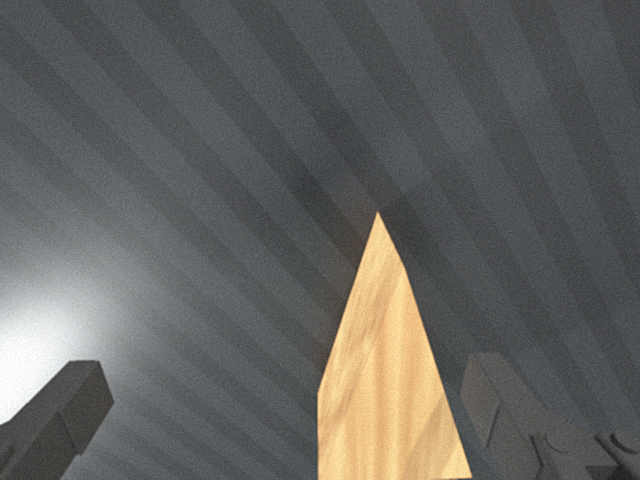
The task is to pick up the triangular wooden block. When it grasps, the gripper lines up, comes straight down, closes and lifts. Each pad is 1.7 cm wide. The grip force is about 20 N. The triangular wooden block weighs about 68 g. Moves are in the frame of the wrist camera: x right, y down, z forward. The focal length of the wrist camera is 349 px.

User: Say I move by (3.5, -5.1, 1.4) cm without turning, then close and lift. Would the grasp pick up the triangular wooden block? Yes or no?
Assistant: Yes
